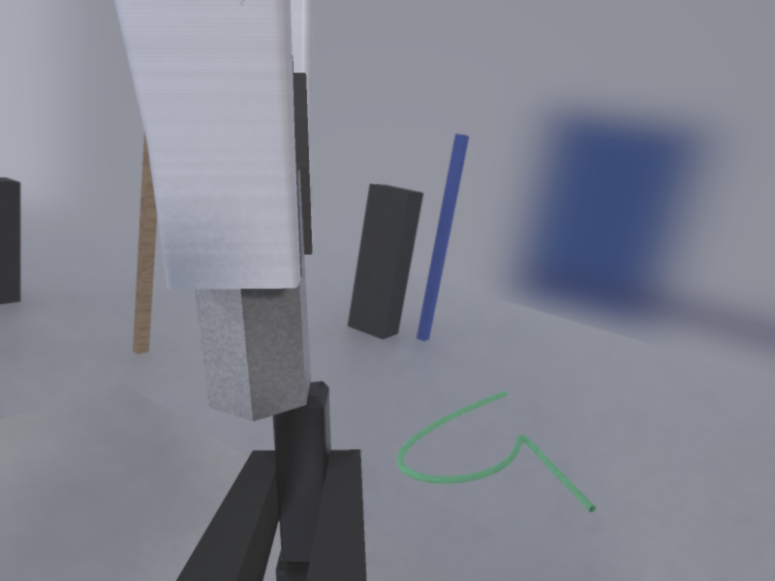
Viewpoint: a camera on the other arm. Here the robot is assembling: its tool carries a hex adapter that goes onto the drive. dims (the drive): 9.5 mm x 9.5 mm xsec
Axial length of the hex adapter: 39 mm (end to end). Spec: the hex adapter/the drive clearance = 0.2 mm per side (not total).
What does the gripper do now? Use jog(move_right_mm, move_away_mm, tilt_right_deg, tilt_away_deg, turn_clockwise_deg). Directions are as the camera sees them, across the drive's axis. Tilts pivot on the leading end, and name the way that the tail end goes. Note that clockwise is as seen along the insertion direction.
jog(7.0, 2.4, 1, 4, 2)
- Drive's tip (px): (301, 388)
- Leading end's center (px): (262, 393)
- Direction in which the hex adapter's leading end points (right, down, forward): [0.00, 0.95, 0.32]
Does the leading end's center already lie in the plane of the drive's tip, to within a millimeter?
Yes
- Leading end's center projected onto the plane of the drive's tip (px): (262, 397)
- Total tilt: 4 deg
